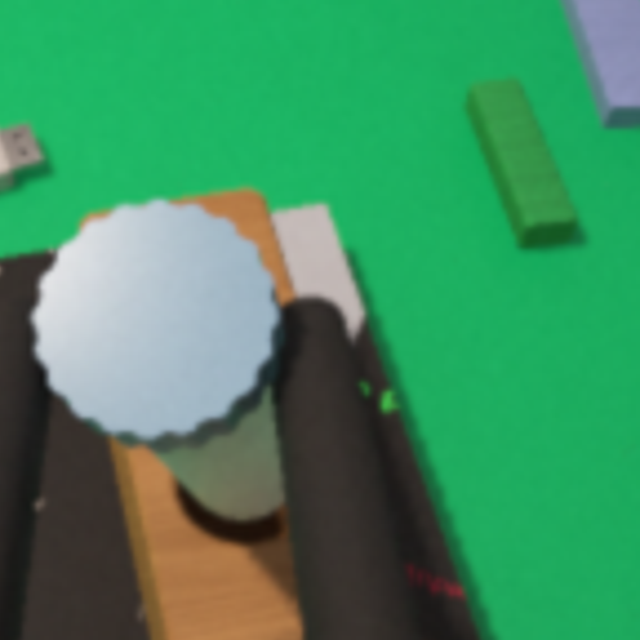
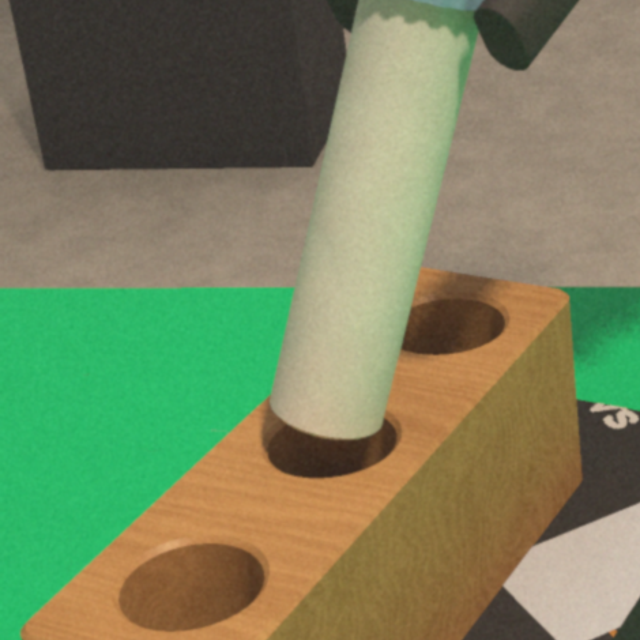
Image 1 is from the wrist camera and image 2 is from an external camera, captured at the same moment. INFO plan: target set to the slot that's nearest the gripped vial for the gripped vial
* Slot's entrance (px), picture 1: (243, 480)
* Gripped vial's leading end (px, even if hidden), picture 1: (243, 461)
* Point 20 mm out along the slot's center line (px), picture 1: (249, 433)
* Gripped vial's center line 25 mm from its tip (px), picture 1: (228, 437)
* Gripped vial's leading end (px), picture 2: (325, 415)
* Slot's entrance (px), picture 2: (331, 438)
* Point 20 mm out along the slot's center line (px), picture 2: (319, 355)
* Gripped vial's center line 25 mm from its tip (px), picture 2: (351, 304)
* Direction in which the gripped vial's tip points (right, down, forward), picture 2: [-0.25, 0.91, 0.33]
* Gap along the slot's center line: 6.3 mm
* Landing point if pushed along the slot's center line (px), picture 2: (329, 441)
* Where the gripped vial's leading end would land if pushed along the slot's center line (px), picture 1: (241, 475)
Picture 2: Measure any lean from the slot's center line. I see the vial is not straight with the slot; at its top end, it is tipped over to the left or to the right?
It is tipped to the right.
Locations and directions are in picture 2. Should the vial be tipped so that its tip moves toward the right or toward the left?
Its tip should move toward the right.
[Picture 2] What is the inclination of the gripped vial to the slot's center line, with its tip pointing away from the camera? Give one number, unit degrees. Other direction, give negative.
-5
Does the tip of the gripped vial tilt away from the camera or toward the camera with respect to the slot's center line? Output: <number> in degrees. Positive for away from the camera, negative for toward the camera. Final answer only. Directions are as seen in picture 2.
-5
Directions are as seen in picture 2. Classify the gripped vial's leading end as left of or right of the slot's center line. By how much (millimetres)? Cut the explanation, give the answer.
0.6 mm left
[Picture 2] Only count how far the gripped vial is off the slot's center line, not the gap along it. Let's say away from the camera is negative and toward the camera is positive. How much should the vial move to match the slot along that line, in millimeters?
-1.0 mm
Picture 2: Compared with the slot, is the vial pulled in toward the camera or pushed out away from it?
Pulled in
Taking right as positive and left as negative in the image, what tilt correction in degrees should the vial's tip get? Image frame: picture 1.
-7°
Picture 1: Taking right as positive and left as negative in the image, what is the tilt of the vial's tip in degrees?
7°
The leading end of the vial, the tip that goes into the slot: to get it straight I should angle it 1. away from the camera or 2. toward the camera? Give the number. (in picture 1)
2
